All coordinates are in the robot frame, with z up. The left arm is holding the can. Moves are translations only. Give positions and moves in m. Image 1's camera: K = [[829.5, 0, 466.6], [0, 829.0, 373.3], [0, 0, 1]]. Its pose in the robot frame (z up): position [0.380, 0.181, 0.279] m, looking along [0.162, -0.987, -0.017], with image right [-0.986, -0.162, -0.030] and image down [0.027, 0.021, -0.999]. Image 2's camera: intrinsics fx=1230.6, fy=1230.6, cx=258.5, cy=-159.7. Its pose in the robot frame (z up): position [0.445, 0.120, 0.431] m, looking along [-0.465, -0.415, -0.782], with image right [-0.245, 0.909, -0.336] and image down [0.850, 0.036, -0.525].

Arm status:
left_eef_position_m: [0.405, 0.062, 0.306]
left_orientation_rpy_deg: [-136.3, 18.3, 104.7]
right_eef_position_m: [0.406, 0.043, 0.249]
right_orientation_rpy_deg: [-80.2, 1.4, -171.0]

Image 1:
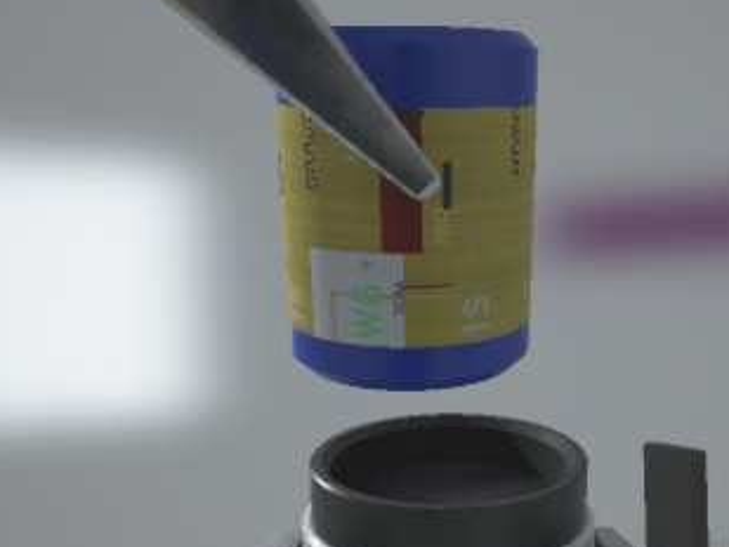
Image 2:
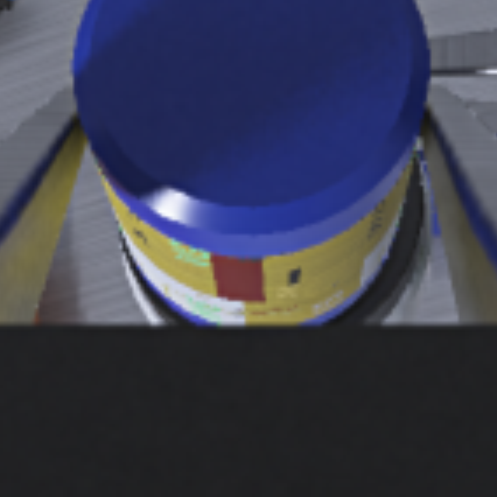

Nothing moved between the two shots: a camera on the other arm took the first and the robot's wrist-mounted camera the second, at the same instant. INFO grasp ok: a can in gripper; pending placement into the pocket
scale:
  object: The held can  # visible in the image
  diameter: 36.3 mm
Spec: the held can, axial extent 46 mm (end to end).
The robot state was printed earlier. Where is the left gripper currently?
[0.405, 0.062, 0.306]
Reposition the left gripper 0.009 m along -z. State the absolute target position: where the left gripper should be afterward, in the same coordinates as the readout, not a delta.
[0.405, 0.062, 0.297]
